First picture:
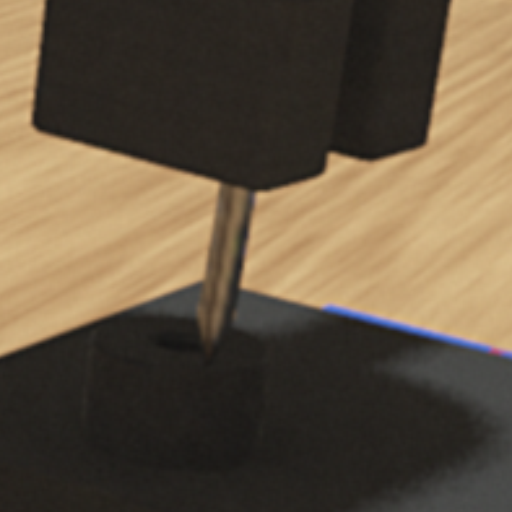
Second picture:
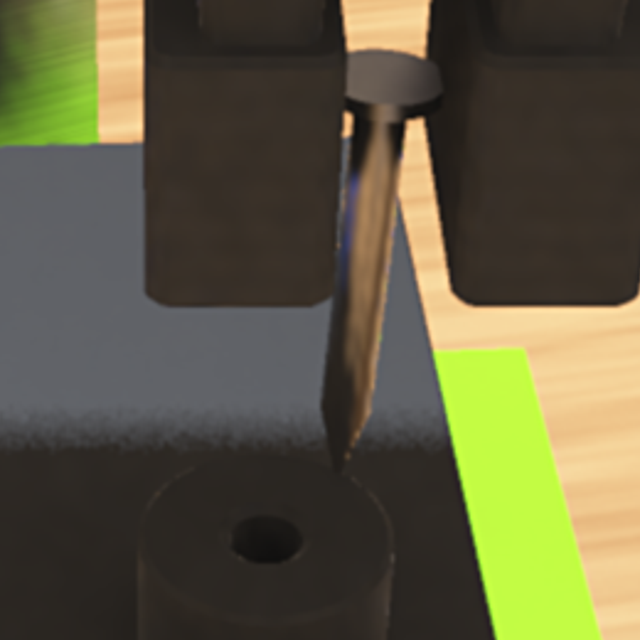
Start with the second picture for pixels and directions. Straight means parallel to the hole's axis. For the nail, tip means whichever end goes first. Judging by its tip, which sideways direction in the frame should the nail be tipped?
Right
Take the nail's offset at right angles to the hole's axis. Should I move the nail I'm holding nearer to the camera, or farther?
I should move it nearer.
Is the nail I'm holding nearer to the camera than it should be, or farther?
It's farther than it should be.
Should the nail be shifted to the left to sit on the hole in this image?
Yes
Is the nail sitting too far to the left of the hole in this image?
No
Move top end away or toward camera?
toward
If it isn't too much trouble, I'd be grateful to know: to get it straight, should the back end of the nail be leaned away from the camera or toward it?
Toward
